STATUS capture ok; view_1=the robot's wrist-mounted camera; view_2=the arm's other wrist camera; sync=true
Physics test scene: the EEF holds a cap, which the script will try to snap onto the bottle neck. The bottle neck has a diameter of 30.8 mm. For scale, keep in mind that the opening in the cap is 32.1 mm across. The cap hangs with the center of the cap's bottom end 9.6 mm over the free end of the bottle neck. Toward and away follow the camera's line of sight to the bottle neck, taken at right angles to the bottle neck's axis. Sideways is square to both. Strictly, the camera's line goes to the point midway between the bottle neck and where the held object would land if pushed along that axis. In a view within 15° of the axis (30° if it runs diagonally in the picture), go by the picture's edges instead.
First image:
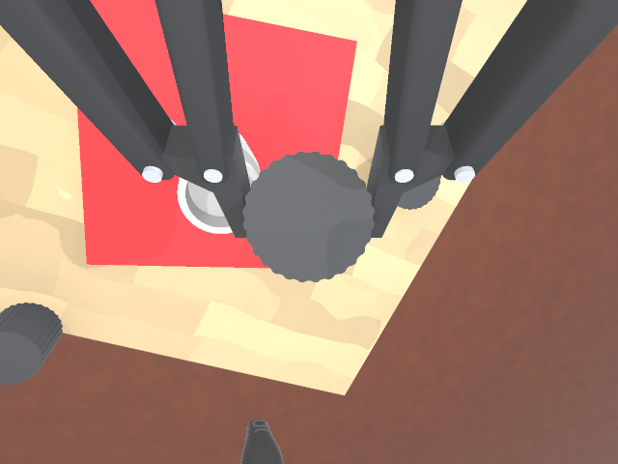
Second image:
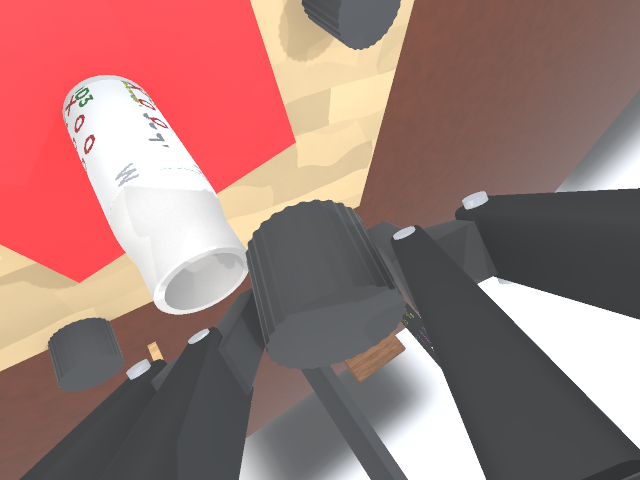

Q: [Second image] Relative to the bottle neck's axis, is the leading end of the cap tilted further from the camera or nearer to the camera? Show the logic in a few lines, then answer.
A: If it were straight, the cap would be seen about 62° from end-on
It's seen about 50° from end-on
Its rear end leans 62 - 50 = 12° nearer to the camera, so its leading end points further from the camera
=> further
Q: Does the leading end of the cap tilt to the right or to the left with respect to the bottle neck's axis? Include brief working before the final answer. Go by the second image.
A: Leading end at (306, 246)
30 mm back along its center line: (338, 331)
If it were straight, that would be at (367, 323)
The difference has a component of 30.1 px to the left
At about 3.81 px/mm, that's 30.1 / 3.81 = 7.9 mm
Its rear end leans asin(7.9 / 30) = 15° that way, so its leading end points to the right
=> right
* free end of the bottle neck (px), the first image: (221, 195)
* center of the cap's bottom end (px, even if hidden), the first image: (308, 210)
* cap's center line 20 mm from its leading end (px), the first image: (308, 214)
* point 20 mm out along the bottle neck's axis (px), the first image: (222, 211)
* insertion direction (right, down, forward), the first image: [-0.23, -0.33, 0.91]
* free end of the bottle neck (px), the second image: (206, 282)
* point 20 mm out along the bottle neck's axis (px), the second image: (236, 334)
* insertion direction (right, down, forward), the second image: [-0.57, -0.67, 0.48]
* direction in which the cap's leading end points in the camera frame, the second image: [-0.29, -0.69, 0.66]
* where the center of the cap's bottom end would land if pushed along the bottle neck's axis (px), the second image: (290, 225)
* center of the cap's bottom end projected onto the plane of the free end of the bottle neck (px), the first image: (302, 202)
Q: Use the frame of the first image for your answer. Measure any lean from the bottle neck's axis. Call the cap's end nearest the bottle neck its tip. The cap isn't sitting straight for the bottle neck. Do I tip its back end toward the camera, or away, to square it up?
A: Away
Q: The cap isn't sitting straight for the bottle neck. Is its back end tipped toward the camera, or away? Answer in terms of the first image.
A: Toward
